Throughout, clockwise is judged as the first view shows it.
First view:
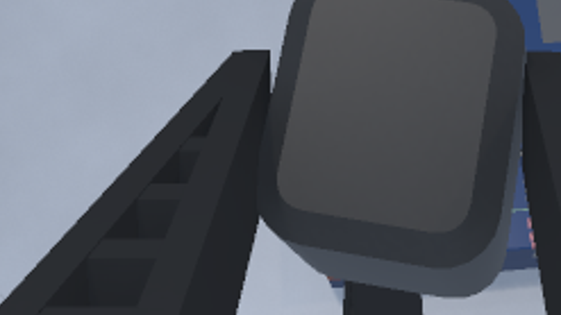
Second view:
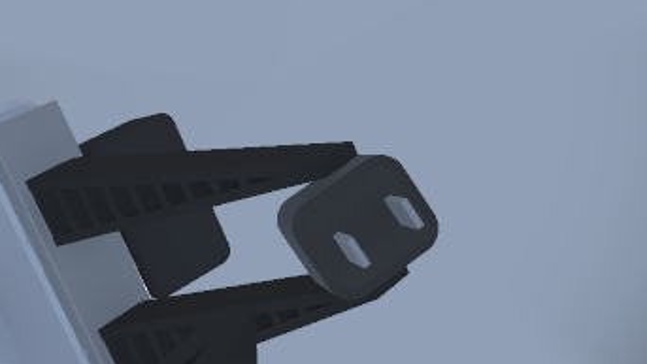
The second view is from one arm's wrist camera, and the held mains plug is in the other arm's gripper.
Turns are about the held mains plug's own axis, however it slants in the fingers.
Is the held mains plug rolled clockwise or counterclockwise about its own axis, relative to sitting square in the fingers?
clockwise
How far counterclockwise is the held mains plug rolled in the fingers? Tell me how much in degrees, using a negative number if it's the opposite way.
-10
